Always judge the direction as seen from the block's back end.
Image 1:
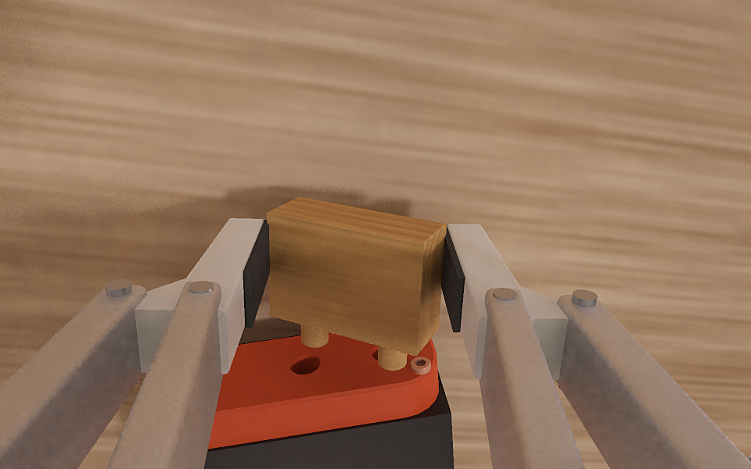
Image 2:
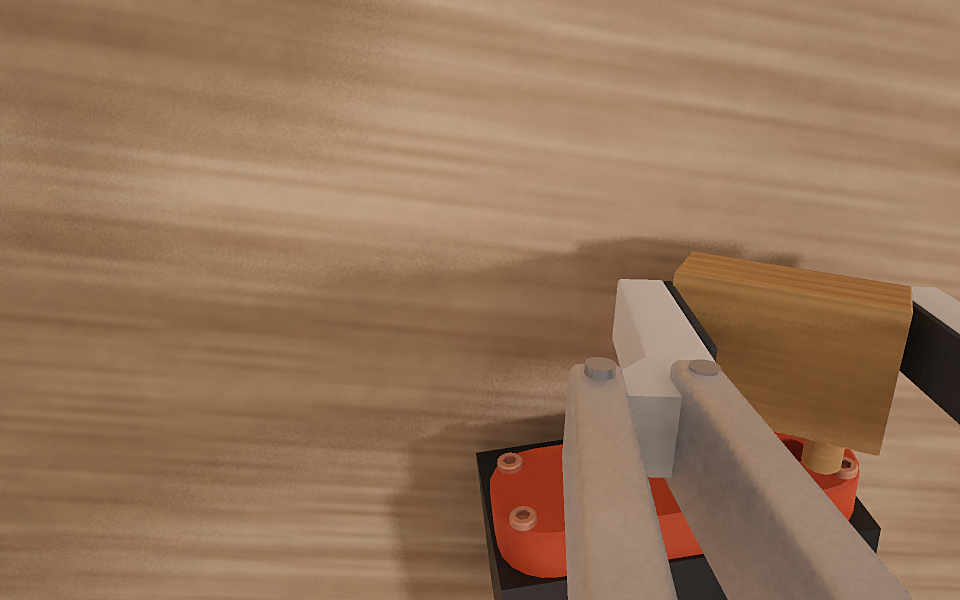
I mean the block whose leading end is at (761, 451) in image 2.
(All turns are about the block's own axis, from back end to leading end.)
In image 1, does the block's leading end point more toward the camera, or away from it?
away

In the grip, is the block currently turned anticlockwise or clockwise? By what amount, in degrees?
clockwise, 27°
